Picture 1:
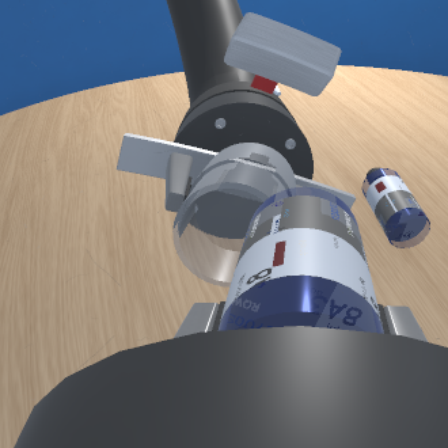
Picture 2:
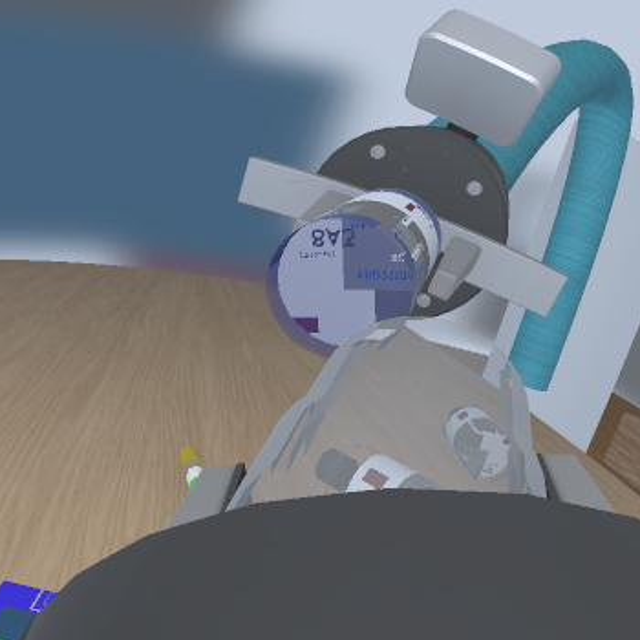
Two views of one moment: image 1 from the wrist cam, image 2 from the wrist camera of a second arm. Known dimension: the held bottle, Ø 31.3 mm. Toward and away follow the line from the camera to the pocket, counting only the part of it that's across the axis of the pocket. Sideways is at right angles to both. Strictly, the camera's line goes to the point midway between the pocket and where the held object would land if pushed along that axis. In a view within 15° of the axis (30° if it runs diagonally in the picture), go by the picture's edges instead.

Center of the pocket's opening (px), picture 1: (229, 238)
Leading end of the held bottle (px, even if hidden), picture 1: (303, 236)
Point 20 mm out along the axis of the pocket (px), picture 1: (219, 266)
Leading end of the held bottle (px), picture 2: (334, 294)
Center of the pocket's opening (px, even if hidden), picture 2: (420, 417)
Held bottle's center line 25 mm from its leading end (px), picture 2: (362, 264)
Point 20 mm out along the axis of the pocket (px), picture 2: (431, 371)
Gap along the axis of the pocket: 1.87 cm
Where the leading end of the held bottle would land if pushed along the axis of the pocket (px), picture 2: (307, 326)
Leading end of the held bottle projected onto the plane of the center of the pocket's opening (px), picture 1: (303, 212)
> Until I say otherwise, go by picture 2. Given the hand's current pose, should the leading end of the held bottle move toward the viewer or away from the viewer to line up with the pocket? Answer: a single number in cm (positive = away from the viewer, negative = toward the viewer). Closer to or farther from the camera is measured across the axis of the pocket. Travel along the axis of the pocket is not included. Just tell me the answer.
+0.73
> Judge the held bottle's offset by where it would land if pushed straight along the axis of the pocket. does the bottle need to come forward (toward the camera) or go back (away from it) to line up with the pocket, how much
back, 7.3 mm
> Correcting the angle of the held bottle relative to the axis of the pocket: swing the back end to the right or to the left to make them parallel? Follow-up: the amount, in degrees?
0.7° left
